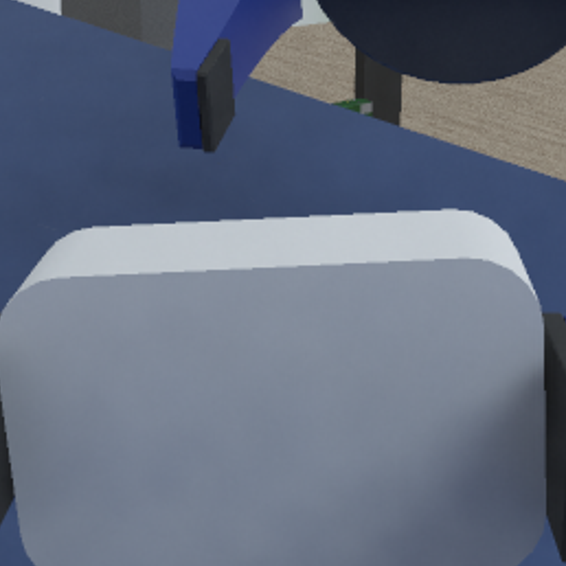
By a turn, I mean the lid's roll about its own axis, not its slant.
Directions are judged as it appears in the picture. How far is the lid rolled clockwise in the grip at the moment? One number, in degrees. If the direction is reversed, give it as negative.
-3
